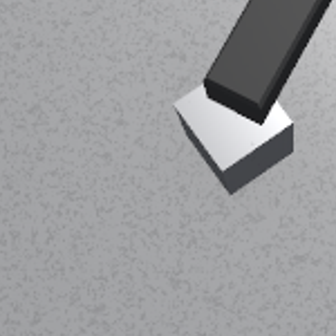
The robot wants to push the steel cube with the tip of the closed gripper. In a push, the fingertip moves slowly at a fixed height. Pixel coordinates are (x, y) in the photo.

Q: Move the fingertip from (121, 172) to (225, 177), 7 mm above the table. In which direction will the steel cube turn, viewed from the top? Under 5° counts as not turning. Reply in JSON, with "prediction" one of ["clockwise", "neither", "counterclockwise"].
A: {"prediction": "counterclockwise"}
